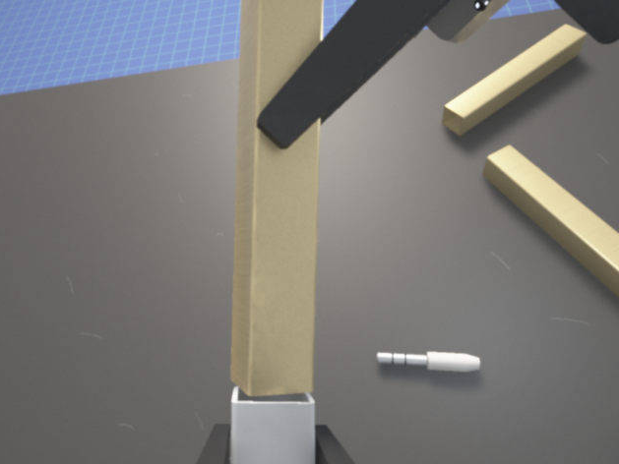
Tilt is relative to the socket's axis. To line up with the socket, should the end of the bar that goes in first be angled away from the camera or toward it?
toward

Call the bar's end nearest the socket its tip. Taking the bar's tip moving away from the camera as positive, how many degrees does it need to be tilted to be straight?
-4.3°

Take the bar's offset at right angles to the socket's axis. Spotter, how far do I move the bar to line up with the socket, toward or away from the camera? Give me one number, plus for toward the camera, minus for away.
+2.5 mm
